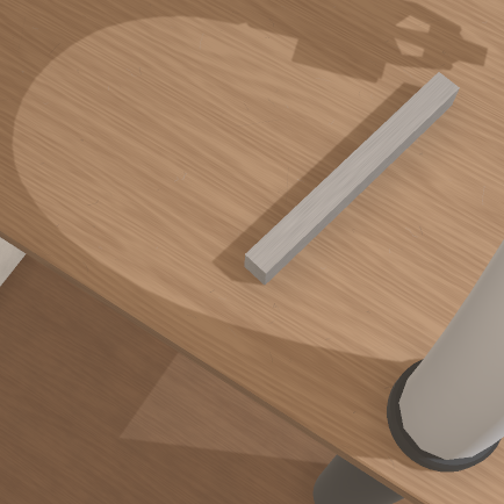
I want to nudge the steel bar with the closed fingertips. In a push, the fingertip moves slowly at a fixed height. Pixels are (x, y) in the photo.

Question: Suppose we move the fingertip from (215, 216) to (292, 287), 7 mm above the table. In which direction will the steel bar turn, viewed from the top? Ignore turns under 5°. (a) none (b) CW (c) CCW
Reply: c
